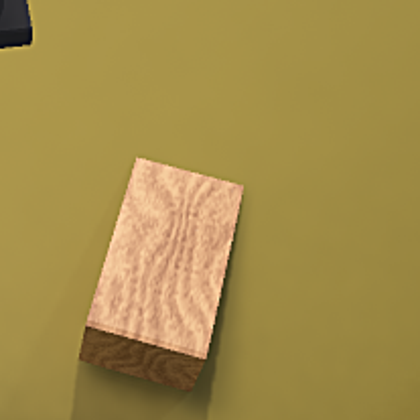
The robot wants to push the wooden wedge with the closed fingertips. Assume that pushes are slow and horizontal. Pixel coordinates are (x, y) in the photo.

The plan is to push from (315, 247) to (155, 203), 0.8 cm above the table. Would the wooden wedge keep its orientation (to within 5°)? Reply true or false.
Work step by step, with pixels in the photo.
In the photo, it goes mostly left.
The center of mass is at (158, 288). Projected to the push's height, it's at (157, 292).
The push's line passes above the center of mass.
Pushing left, above the center of mass, turns it counterclockwise.
Answer: false
